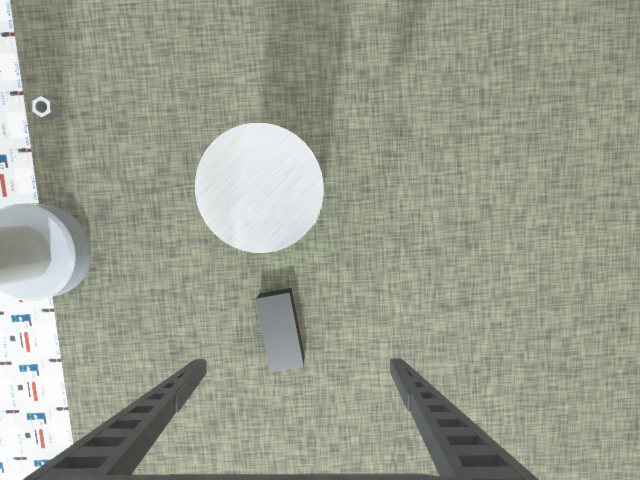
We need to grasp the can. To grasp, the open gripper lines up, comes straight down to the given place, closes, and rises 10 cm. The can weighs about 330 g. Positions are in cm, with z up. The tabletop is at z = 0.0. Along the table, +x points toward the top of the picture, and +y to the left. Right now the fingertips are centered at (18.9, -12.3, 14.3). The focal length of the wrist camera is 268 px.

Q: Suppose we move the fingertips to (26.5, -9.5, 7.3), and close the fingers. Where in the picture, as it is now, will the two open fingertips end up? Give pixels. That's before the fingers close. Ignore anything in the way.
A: (203, 205) and (324, 204)

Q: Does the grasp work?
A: Yes

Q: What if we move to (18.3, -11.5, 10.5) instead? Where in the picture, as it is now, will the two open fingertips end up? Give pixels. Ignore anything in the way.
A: (220, 340) and (360, 339)

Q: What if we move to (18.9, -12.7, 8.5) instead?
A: (248, 318) and (372, 318)

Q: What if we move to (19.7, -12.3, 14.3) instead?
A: (206, 349) and (390, 348)

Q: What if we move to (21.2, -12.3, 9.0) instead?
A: (239, 286) and (369, 285)

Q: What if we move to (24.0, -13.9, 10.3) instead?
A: (258, 245) and (400, 244)

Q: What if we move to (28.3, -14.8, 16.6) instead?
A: (240, 142) and (482, 142)

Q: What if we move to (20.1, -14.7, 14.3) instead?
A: (257, 340) and (442, 339)
